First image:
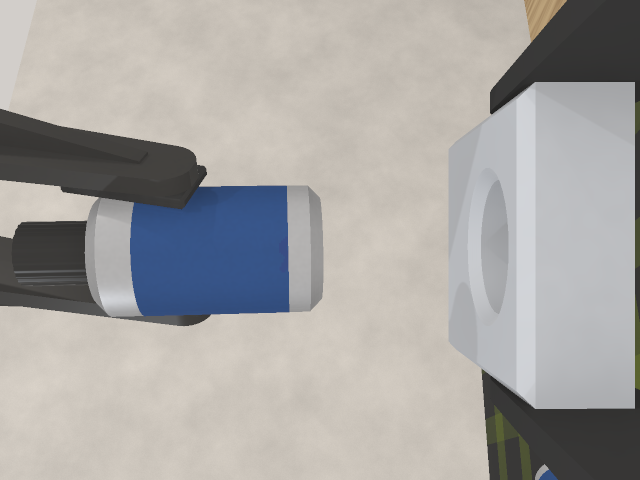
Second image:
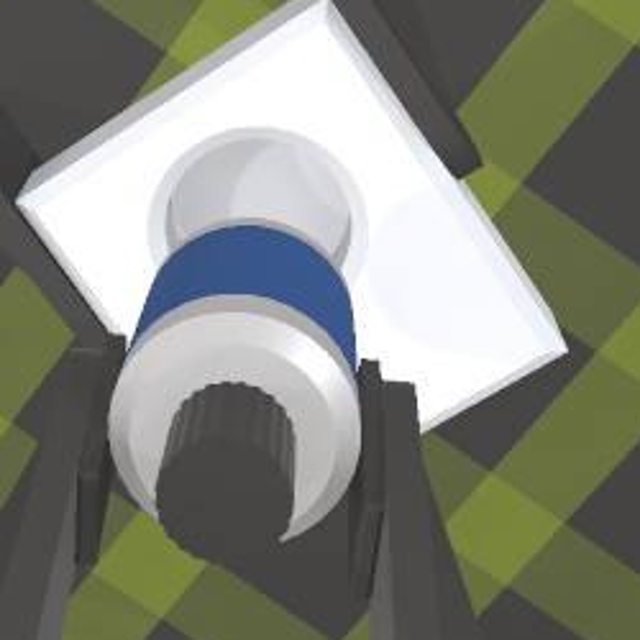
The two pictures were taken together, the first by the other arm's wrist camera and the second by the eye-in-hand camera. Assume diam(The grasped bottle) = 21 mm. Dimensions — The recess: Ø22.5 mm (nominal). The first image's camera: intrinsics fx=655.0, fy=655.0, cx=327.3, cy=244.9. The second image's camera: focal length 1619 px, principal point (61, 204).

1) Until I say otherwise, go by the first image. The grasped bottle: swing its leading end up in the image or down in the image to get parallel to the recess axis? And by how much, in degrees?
Down, 1 degree
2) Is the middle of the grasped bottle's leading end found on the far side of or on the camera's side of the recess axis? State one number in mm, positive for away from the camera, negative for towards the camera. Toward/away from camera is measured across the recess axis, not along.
-0.4
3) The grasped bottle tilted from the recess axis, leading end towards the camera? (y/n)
No
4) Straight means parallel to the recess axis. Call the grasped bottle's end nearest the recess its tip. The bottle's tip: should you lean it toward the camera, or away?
toward
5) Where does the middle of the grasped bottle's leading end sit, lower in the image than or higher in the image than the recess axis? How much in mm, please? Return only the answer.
Lower, 0.2 mm
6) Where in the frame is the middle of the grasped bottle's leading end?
(320, 248)
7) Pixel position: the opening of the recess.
(485, 246)
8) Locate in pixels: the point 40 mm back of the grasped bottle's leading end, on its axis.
(75, 253)
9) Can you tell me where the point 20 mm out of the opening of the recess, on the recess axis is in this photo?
(367, 246)
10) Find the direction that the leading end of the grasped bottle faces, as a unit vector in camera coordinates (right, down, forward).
[1.00, -0.02, 0.07]
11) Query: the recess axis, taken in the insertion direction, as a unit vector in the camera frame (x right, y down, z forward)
[1.00, 0.00, 0.02]
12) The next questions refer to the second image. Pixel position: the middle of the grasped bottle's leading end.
(249, 311)
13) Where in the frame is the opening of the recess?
(257, 233)
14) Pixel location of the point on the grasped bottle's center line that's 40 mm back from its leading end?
(229, 460)
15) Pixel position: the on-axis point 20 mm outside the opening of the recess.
(252, 289)
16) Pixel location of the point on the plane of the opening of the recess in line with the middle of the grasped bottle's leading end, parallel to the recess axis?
(256, 229)
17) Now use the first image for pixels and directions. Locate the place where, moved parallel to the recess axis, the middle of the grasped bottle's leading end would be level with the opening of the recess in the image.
(486, 248)
